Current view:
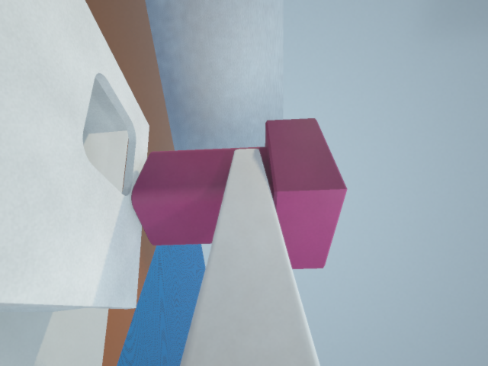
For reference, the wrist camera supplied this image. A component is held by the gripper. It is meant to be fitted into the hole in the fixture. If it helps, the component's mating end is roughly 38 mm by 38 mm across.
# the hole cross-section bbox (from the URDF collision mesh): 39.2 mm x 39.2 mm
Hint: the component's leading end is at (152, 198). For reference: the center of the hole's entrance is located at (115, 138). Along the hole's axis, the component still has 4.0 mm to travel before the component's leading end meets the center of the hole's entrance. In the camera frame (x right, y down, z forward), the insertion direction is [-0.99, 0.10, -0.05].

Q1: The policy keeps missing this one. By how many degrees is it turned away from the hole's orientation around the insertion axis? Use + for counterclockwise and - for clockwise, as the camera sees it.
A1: -22°

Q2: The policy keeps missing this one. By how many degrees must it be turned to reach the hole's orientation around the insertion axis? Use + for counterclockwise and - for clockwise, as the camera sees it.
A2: 22°

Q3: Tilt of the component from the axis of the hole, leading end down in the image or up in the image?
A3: Up

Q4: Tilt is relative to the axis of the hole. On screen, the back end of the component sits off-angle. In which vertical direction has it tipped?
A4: Down

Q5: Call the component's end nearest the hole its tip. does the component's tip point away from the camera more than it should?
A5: yes

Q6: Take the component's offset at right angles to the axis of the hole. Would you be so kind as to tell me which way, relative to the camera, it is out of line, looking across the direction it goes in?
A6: Away from the camera

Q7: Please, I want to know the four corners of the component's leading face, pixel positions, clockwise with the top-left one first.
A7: (151, 148), (168, 198), (153, 248), (128, 197)

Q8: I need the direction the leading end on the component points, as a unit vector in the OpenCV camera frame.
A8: [-1.00, 0.04, 0.03]

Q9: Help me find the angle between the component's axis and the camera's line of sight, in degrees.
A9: 68

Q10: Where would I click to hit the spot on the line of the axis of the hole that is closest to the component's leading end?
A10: (125, 137)

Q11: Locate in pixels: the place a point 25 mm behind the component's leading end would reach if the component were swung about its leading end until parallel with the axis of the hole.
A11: (201, 193)

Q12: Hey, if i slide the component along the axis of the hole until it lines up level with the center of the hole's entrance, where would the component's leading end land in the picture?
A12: (144, 198)
